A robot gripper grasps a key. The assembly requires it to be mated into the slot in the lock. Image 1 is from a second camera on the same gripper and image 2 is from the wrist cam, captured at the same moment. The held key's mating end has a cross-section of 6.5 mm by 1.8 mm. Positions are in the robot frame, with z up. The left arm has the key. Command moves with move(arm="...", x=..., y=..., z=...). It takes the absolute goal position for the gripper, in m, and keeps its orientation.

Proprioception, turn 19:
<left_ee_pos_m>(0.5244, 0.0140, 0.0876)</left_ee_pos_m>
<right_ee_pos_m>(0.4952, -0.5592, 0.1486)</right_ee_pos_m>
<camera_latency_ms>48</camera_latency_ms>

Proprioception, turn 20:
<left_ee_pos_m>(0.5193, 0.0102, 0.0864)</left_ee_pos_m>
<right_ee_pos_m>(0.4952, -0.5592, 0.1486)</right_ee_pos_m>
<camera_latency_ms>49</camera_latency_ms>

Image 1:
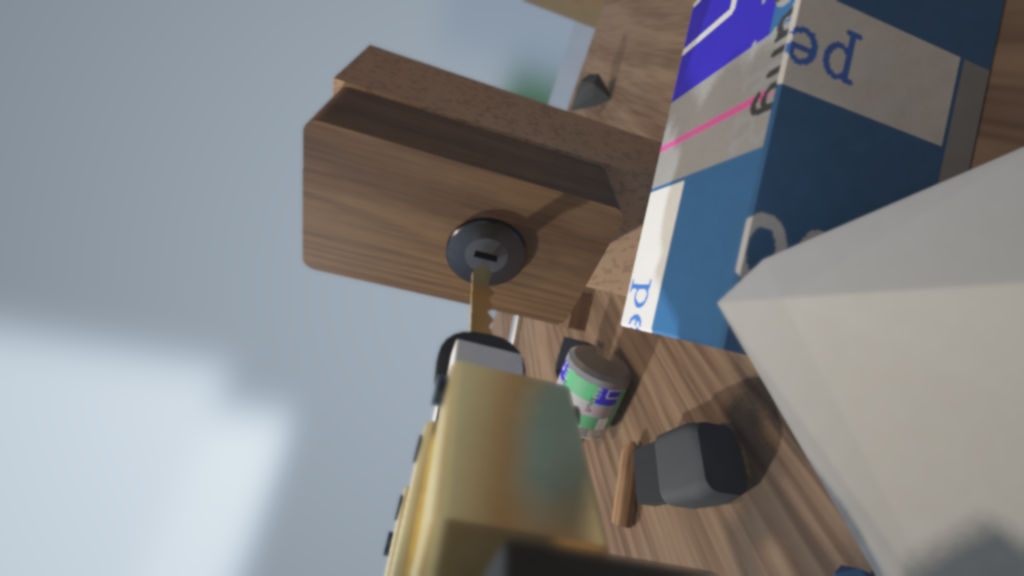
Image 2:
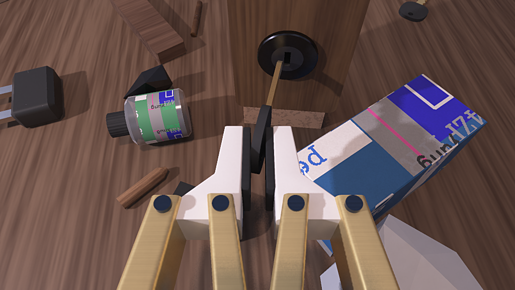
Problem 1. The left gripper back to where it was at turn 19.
move(arm="left", x=0.5244, y=0.0140, z=0.0876)
